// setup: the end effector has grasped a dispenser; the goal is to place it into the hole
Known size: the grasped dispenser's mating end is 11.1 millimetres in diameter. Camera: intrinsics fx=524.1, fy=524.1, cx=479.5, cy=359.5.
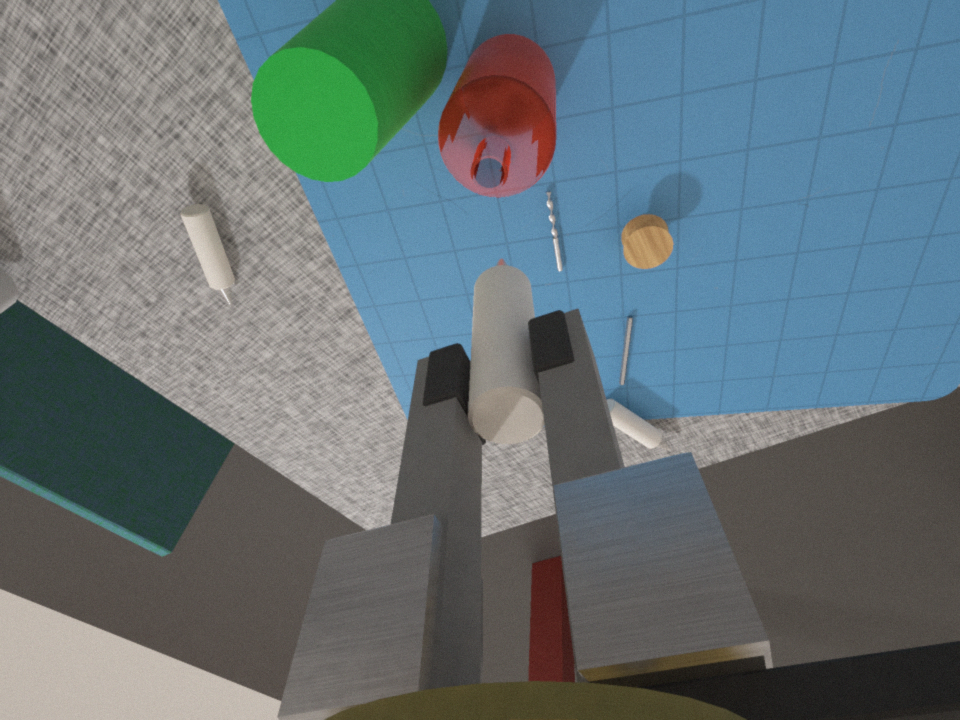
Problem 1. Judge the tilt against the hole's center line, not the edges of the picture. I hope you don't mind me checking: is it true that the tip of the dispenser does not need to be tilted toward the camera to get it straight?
No
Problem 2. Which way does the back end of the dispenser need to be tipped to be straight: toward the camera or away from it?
The back end needs to be tipped away from the camera.
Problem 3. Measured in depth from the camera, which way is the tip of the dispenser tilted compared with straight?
Away from the camera
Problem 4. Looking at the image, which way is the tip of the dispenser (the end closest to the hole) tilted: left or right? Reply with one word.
left
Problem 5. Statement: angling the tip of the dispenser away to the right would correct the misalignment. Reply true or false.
true
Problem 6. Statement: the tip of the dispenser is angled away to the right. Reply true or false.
false
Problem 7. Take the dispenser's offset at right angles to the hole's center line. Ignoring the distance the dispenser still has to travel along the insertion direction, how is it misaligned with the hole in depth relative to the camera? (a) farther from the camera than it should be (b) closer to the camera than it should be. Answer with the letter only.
a
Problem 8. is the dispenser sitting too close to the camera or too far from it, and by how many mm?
too far from the camera, 12.3 mm
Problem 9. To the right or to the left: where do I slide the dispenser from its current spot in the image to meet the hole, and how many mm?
To the left, 9.9 mm
